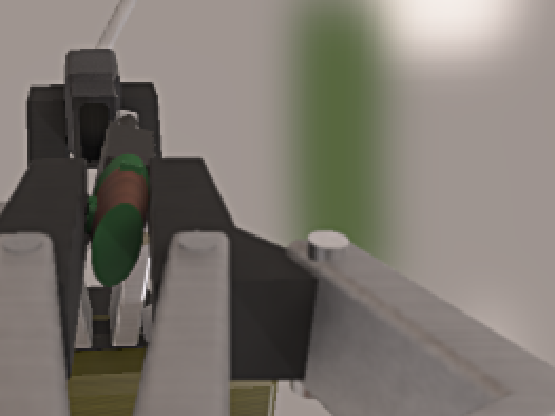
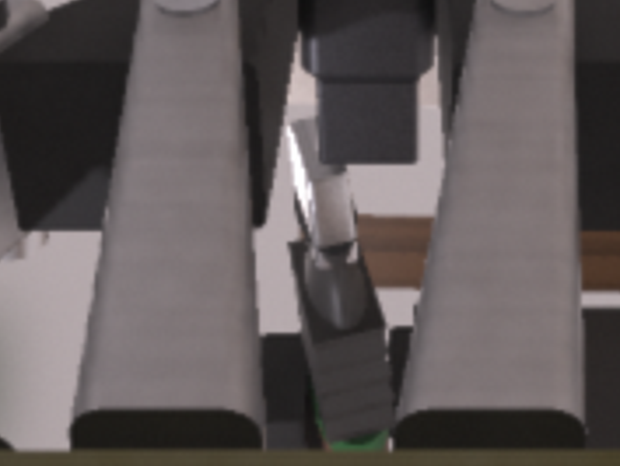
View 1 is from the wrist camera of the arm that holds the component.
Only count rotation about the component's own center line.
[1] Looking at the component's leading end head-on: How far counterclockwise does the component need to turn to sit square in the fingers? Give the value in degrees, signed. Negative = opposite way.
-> -14
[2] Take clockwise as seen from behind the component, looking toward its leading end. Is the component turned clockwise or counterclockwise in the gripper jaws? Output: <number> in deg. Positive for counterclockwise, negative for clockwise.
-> -14
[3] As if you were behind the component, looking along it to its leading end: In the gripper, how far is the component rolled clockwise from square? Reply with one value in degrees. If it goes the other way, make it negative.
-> 14
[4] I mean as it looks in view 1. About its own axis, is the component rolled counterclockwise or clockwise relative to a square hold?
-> Clockwise
